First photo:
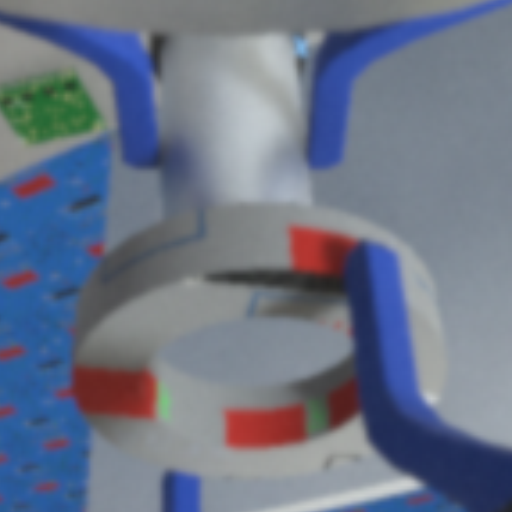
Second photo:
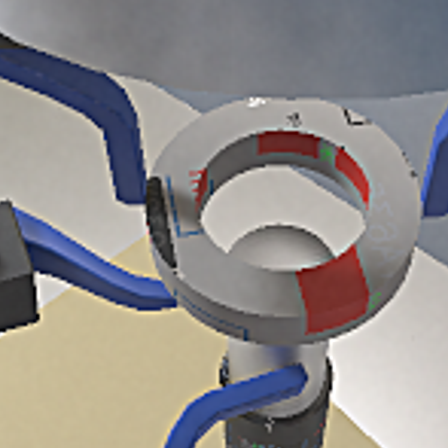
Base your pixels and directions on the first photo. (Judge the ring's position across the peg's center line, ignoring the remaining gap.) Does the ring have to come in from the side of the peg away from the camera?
Yes

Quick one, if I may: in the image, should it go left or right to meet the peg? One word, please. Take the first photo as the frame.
left

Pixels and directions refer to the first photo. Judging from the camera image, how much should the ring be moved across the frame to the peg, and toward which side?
2.0 mm toward the left

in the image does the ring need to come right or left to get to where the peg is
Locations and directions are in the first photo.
left
